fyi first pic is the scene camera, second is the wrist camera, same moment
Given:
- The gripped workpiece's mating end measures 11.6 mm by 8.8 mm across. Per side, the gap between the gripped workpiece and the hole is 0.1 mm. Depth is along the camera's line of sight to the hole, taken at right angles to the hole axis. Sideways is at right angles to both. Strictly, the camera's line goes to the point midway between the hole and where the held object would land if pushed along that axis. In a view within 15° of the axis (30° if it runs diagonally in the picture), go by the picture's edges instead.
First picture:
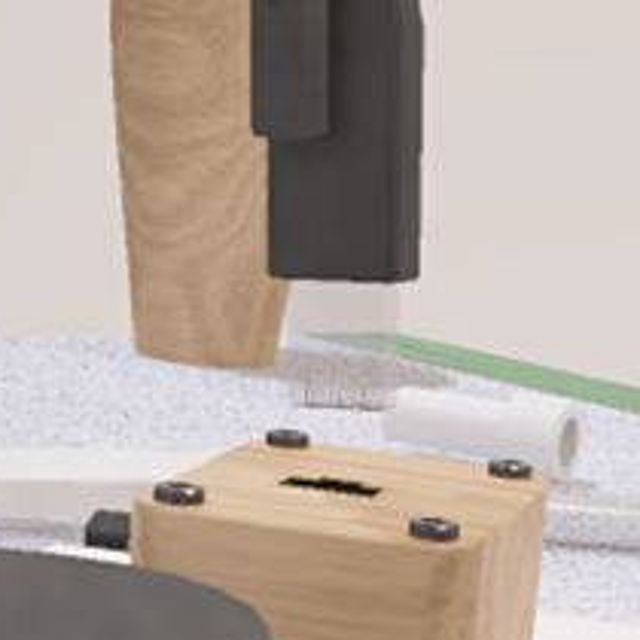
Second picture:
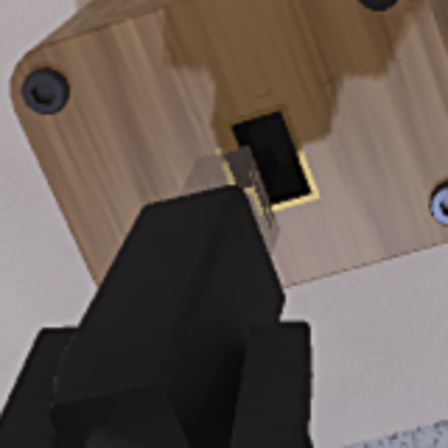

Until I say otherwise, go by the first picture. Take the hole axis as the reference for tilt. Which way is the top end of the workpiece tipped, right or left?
It's tipped left.

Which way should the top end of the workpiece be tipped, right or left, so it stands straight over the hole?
It should be tipped right.

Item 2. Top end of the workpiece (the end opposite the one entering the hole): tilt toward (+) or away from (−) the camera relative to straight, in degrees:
-4°

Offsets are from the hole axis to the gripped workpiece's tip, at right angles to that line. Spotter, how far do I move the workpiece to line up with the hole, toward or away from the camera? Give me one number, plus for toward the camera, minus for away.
+2.7 mm

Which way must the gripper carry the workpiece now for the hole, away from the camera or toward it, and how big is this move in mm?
Toward the camera, 2.7 mm.

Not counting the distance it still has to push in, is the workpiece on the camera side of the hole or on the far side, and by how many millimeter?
On the far side, 2.7 mm.
